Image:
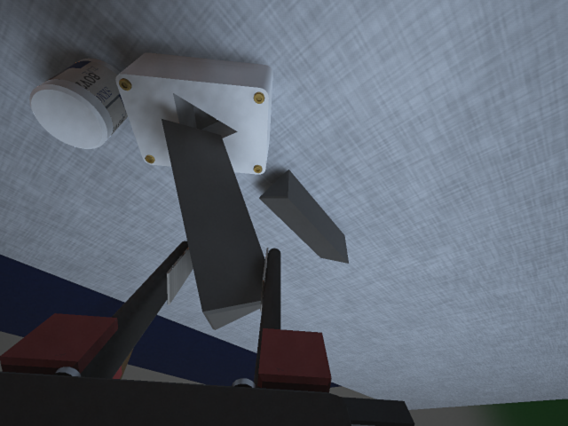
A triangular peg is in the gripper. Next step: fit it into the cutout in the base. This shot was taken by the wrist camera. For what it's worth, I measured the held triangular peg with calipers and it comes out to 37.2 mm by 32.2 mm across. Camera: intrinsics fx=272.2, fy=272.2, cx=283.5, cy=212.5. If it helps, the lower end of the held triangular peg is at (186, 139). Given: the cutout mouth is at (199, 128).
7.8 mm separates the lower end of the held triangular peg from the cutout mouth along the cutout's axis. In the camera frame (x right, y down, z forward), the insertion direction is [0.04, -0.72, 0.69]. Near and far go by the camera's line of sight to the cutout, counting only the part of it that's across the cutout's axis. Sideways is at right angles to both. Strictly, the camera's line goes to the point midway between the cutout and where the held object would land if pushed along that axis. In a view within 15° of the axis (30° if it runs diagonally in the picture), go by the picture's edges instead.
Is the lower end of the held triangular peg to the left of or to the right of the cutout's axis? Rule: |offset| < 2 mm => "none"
left
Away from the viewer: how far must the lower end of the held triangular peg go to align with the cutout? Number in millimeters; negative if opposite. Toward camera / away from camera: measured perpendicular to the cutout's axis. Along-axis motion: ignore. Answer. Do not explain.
-6.7
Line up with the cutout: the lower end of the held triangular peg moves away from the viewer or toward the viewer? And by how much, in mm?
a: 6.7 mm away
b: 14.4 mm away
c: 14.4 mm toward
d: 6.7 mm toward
d
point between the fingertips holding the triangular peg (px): (230, 257)
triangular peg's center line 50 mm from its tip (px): (203, 202)
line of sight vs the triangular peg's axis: 42°
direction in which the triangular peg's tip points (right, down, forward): [-0.35, -0.81, 0.47]
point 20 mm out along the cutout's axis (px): (190, 145)
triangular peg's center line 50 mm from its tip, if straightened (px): (158, 192)
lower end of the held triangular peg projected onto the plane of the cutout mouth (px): (190, 132)
